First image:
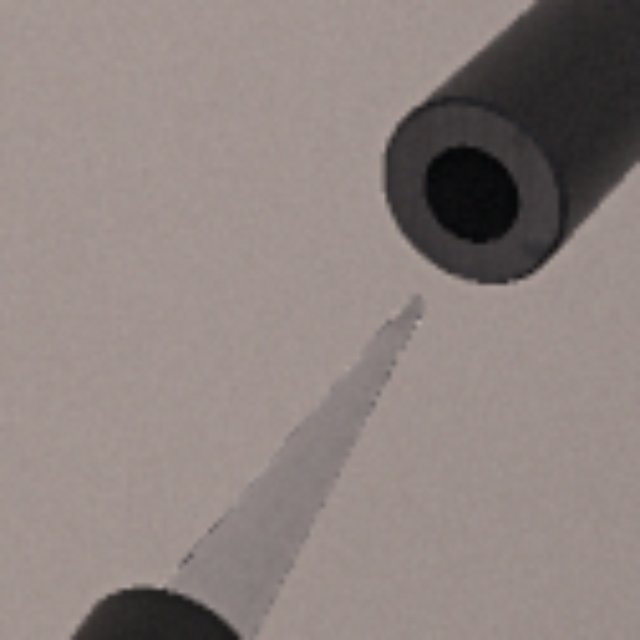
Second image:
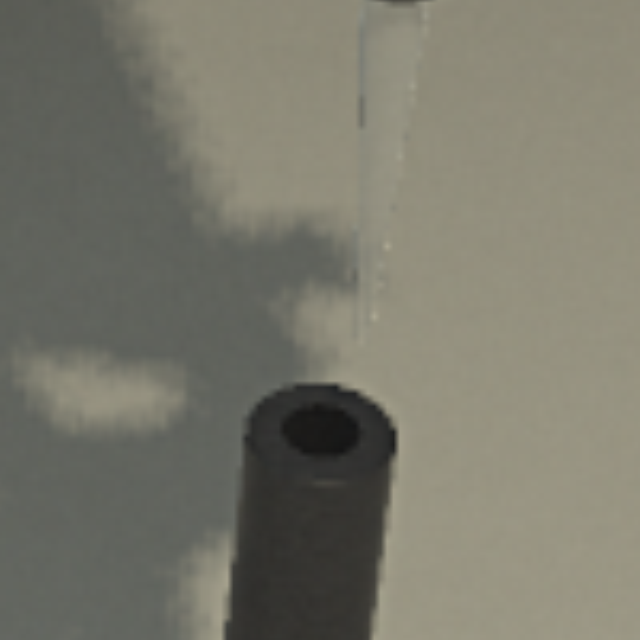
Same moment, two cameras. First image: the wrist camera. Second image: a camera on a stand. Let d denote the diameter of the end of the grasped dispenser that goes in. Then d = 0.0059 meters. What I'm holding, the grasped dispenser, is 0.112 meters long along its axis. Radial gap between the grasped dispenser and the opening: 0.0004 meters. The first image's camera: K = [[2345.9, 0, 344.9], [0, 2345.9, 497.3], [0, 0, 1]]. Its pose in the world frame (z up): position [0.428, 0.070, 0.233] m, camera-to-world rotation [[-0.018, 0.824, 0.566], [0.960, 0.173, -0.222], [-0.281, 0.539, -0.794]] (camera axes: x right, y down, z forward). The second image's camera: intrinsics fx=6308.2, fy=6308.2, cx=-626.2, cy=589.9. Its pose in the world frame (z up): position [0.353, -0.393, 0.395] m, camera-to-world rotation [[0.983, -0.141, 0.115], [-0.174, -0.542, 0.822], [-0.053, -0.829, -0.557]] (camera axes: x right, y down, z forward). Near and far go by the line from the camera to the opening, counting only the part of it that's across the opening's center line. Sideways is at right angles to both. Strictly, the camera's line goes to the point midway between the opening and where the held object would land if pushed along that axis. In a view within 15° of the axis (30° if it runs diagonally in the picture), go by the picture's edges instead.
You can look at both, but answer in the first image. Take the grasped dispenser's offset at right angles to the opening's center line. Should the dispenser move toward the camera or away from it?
toward

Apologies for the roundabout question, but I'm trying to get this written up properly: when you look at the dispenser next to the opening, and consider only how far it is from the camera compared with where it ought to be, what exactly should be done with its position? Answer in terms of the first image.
Move it closer to the camera

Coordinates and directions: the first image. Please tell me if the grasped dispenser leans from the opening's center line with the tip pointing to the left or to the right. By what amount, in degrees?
6.0° left

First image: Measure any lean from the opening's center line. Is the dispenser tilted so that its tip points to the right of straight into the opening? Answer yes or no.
no

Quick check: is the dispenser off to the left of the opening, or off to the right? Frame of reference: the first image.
It's off to the right.

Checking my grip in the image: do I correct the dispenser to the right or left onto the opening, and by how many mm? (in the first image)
Left, 2.3 mm
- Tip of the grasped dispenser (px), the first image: (416, 303)
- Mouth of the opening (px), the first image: (471, 194)
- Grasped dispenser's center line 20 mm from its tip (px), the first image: (296, 482)
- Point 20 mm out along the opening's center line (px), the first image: (326, 337)
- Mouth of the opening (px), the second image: (321, 430)
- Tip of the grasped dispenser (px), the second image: (362, 338)
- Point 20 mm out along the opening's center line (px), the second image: (341, 253)
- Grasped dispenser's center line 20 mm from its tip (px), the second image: (381, 139)
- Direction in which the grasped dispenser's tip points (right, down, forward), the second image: [0.02, 0.79, 0.61]
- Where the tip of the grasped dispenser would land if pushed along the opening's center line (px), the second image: (352, 420)
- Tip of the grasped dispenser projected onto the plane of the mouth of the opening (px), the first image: (479, 238)

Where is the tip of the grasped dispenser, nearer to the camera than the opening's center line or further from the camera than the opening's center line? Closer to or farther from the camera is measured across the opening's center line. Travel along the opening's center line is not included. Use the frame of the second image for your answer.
Further

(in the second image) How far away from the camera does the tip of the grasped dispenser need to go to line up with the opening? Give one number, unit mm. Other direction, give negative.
-1.7
